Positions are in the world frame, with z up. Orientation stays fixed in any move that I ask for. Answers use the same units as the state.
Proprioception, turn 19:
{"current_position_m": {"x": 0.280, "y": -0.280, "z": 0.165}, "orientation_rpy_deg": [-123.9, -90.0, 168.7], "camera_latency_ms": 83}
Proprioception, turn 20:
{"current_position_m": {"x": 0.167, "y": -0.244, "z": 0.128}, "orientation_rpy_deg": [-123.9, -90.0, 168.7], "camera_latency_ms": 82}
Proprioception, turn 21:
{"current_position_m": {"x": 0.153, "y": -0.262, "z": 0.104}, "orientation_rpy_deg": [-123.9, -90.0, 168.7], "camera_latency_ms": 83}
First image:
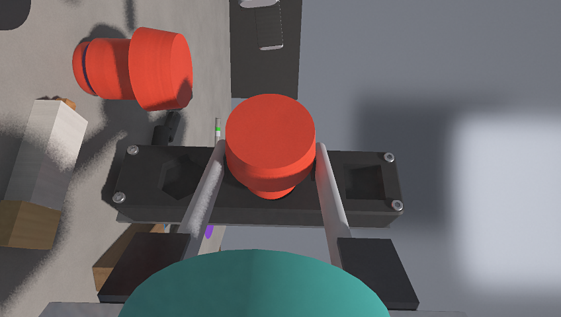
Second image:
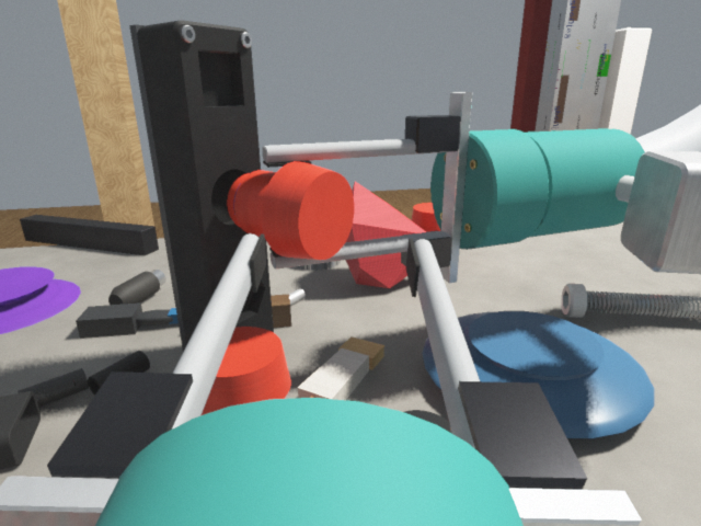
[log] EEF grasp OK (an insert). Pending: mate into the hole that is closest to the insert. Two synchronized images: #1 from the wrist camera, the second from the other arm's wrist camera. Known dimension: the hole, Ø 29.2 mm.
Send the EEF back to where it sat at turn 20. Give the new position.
{"x": 0.167, "y": -0.244, "z": 0.128}

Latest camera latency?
83 ms
